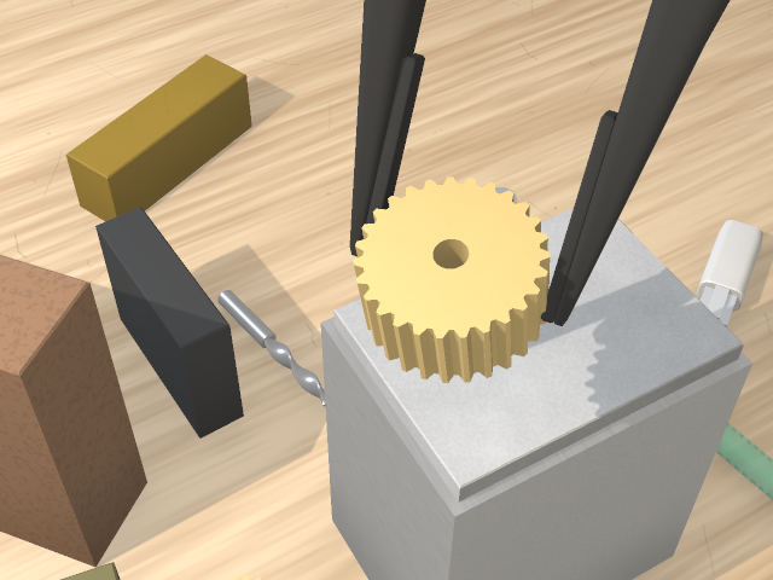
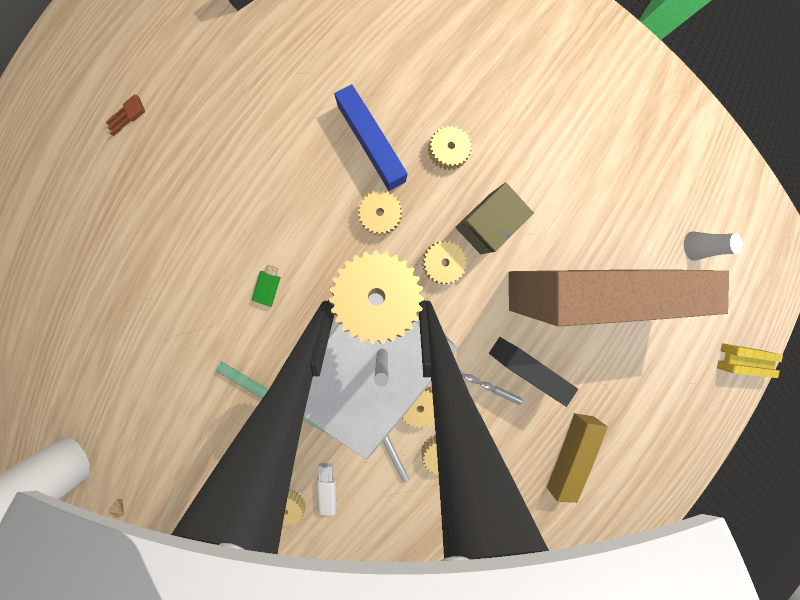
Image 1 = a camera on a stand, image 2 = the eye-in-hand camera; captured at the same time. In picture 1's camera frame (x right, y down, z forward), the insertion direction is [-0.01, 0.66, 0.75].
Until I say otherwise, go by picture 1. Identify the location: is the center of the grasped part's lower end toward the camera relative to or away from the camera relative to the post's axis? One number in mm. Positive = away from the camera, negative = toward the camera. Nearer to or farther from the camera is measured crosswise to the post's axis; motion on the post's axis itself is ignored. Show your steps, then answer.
Picture 1: leading end at [455, 302], post at [502, 197]
Picture 2: leading end at [375, 301], post at [381, 379]
Let g be the gap along the axis, d the offset away from picture 1's camera, and s the offset to the right in picture 1
s ≈ -6.8 mm
In picture 1 it looks -19.7 mm out along the axis: 0.72 g + 0.69 d + 0.01 s = -19.7
In picture 2 it looks -30.3 mm out along the axis: 0.27 g + 0.92 d + 0.3 s = -30.3
Solving: g = 3.0 mm, d = -31.6 mm
Answer: -31.6
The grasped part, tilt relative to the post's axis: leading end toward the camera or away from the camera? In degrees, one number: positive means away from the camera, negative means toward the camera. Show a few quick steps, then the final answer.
Leading end at [455, 302]
10 mm back along its center line: [452, 271]
If it were straight, that would be at [458, 264]
The difference has a component of 6.6 px toward the camera
At about 4.23 px/mm, that's 6.6 / 4.23 = 1.6 mm
Its back end leans asin(1.6 / 10) = 9° that way, so its leading end points away from the camera
Answer: 9
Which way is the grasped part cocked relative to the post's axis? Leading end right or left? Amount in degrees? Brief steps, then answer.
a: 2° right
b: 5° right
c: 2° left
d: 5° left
Leading end at [455, 302]
10 mm back along its center line: [452, 271]
If it were straight, that would be at [458, 264]
The difference has a component of 5.3 px left
At about 5.74 px/mm, that's 5.3 / 5.74 = 0.9 mm
Its back end leans asin(0.9 / 10) = 5° that way, so its leading end points right
Answer: b
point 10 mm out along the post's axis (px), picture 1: [506, 160]
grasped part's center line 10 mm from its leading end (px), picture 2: [376, 298]
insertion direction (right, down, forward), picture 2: [-0.04, -0.07, 1.00]
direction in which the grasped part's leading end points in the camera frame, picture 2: [-0.08, 0.10, 0.99]
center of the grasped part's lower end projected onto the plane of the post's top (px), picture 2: [375, 300]
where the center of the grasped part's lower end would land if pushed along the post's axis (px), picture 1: [454, 313]
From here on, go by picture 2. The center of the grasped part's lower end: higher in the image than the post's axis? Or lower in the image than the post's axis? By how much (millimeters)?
32.4 mm higher
